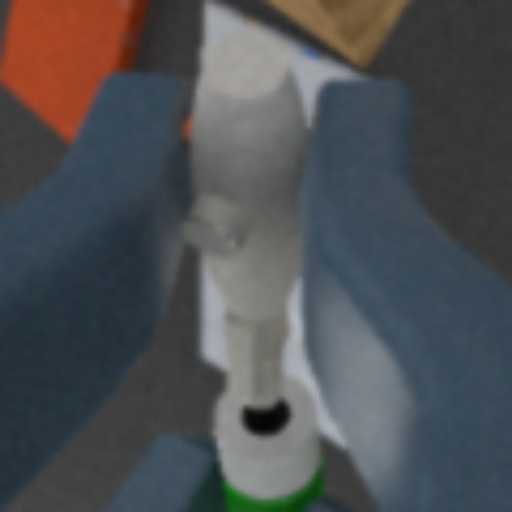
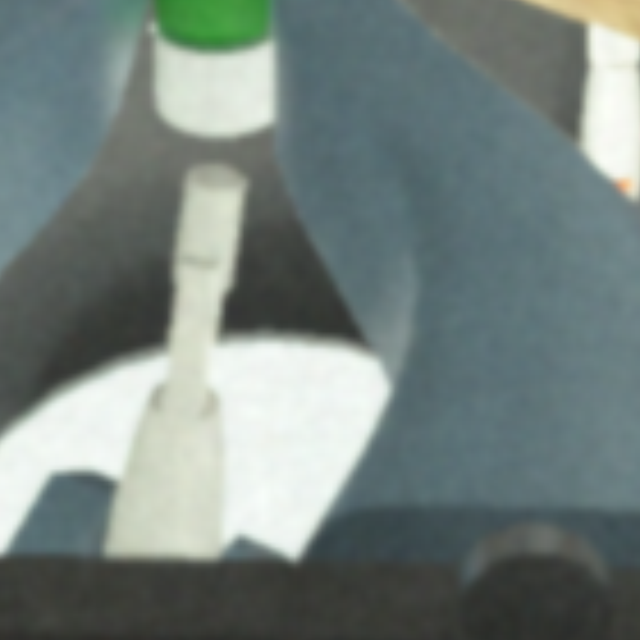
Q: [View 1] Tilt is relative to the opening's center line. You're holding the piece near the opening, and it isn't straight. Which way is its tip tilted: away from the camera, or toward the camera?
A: away
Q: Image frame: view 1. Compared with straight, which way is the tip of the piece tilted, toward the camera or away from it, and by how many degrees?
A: Away from the camera, 11°
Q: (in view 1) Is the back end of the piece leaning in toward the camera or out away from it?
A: toward
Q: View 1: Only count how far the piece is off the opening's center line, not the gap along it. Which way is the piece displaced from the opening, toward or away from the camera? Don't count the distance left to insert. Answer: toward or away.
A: toward
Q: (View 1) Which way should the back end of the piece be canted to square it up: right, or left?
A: It should be canted left.
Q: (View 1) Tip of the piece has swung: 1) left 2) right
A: 1
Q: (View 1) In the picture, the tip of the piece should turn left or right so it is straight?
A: right
